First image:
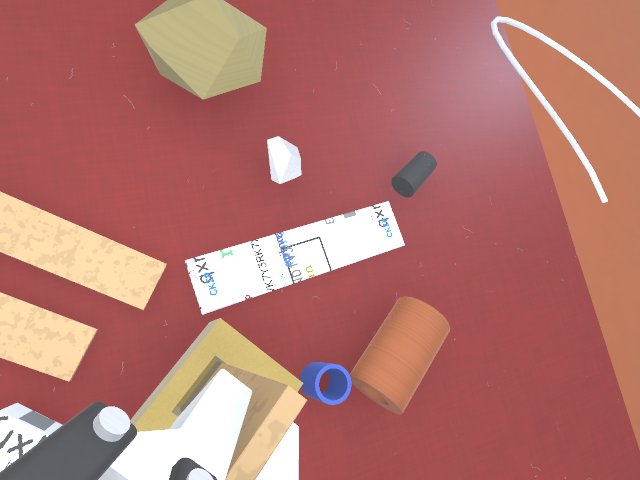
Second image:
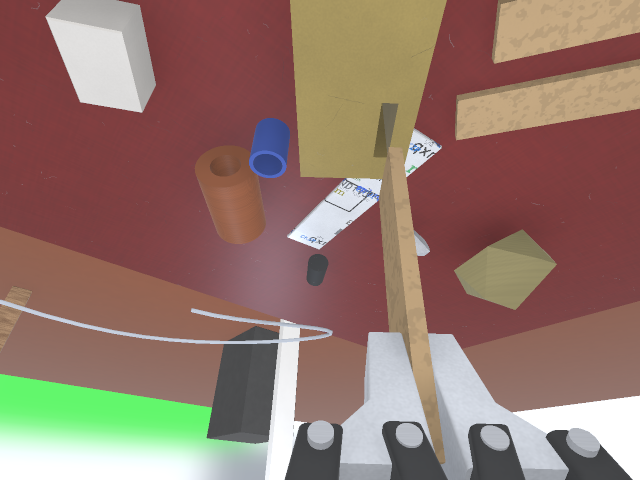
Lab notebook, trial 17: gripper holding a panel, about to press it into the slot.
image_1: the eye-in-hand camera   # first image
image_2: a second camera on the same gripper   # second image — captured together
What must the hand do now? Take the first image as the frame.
It's lined up and straight, so push it straight in.
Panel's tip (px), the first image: [204, 395]
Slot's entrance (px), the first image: [200, 387]
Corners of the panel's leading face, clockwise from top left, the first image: [221, 362], [231, 369], [185, 430], [175, 423]
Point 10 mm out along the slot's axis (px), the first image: [202, 389]
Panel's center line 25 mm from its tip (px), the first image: [212, 404]
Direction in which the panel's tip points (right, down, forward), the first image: [-0.33, 0.21, 0.92]
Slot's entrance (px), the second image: [384, 132]
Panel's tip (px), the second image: [389, 173]
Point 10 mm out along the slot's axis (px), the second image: [386, 149]
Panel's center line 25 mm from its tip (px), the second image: [395, 228]
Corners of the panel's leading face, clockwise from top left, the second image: [388, 146], [402, 147], [390, 196], [378, 196]
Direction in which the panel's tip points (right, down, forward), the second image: [0.02, -0.82, 0.57]
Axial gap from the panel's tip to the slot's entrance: 23.8 mm
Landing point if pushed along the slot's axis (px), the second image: [385, 130]
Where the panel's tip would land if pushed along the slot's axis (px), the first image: [198, 389]
